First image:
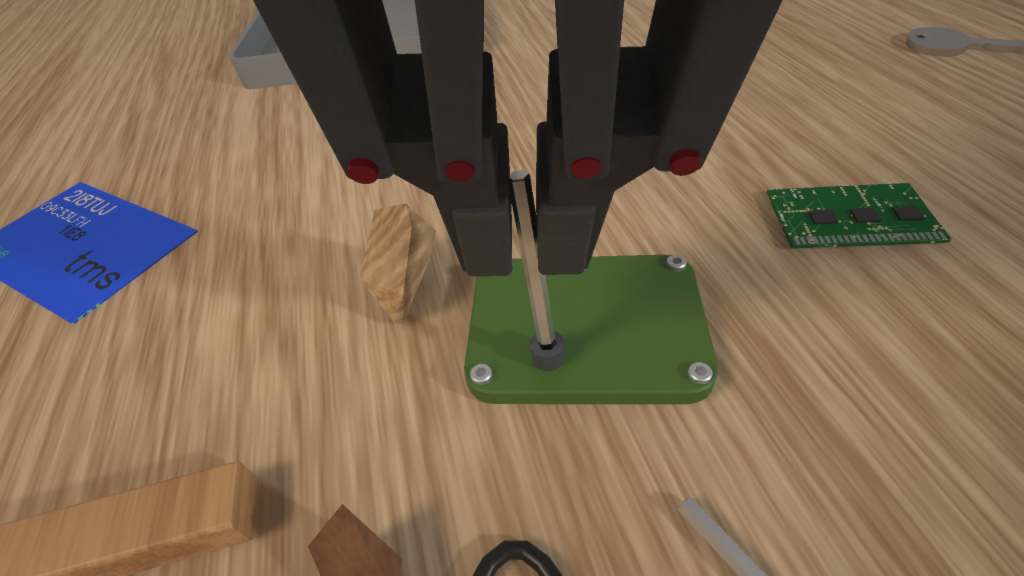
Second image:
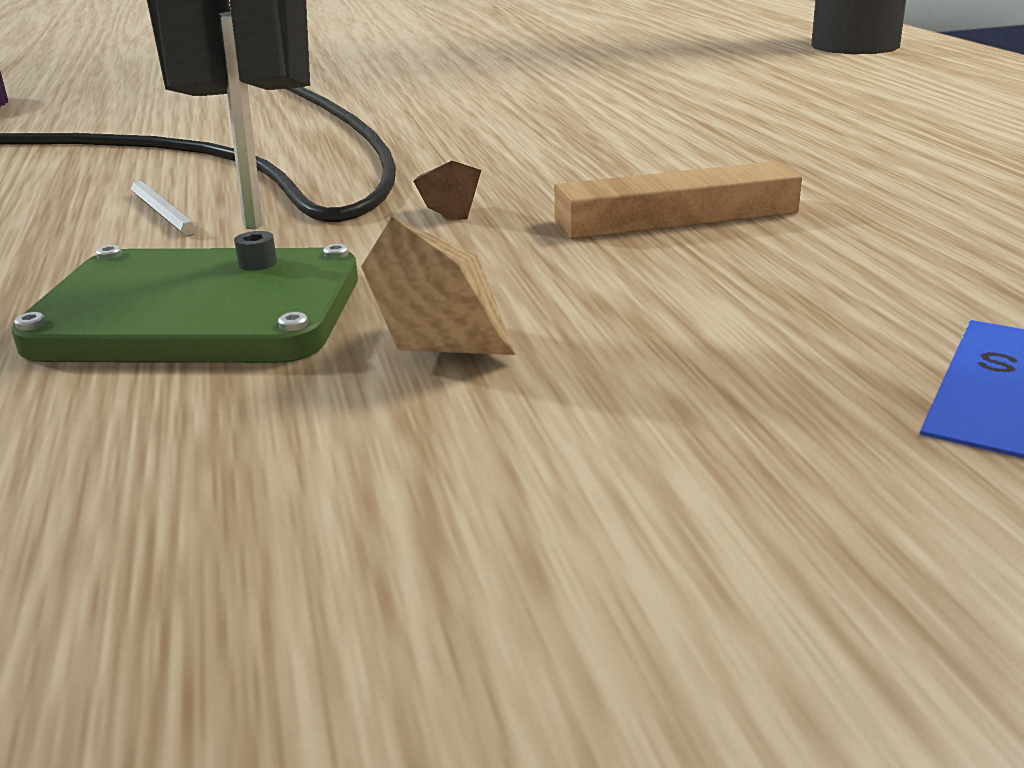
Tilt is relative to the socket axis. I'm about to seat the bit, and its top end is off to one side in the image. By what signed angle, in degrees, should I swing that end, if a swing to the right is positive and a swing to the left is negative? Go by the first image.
4°

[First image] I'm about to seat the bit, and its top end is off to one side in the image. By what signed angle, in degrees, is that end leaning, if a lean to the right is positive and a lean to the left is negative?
-4°

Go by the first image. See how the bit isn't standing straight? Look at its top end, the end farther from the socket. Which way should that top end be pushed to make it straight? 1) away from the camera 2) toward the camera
2

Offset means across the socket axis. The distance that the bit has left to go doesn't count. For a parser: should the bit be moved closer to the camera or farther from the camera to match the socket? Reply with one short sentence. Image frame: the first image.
It should be moved farther from the camera.
